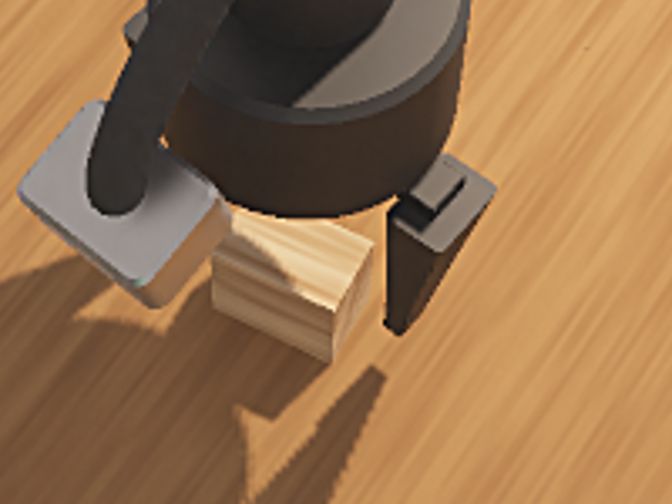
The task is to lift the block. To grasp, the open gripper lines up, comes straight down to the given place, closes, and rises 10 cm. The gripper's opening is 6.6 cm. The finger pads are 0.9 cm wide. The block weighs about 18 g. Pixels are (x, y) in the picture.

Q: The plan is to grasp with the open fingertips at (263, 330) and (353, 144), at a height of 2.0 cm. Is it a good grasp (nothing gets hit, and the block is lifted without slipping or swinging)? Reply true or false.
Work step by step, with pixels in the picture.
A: Way in: clear.
The fingers overlap it by 1.3 cm from their tips.
Width at the pads: 2.4 cm
Once gripped, the pads press on it head-on.
Weight: about 18 g
Center of mass: (291, 275), 0.1 cm horizontally from the middle of where it's gripped
The pads can hold that.
Answer: true
